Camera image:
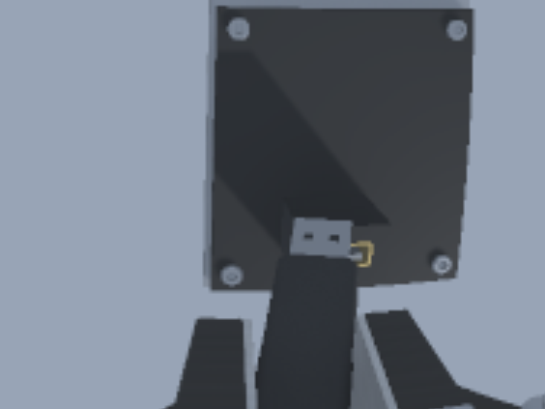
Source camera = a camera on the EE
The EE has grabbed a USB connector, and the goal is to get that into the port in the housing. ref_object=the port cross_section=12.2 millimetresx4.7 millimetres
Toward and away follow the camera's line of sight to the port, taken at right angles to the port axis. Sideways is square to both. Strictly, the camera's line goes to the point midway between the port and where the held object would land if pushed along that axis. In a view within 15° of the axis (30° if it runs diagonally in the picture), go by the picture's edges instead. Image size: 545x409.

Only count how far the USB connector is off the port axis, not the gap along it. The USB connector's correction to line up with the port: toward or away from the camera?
Away
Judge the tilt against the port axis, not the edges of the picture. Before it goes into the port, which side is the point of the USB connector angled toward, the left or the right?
It's angled toward the right.
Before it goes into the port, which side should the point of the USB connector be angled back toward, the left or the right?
It should be angled back toward the left.
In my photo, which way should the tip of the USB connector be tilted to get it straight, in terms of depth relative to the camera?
Away from the camera
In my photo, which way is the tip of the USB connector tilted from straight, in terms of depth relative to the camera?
Toward the camera
